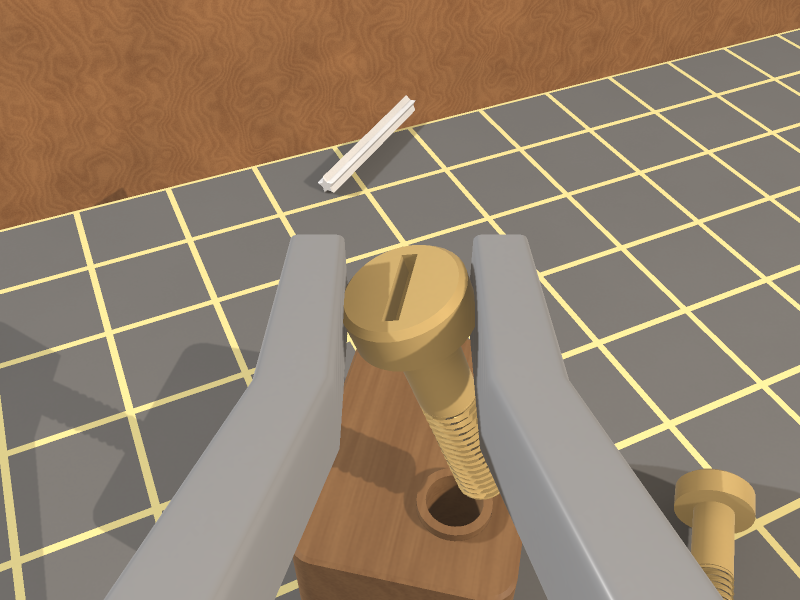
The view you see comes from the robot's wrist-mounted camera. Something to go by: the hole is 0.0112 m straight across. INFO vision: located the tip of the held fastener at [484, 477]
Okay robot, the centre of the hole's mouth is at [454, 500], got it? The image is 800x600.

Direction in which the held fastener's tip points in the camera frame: [0.31, 0.69, 0.66]
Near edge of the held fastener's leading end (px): [482, 500]
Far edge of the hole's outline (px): [457, 475]
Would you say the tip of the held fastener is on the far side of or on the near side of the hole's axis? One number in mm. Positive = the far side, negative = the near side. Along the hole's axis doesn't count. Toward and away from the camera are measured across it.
-0.5
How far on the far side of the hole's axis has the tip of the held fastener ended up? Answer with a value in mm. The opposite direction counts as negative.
-0.5
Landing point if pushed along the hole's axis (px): [480, 506]
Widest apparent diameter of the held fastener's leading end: 52 px
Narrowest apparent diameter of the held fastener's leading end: 44 px
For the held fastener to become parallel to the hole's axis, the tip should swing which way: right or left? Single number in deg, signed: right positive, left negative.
-18
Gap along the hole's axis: 10.2 mm
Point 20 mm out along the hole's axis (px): [460, 439]
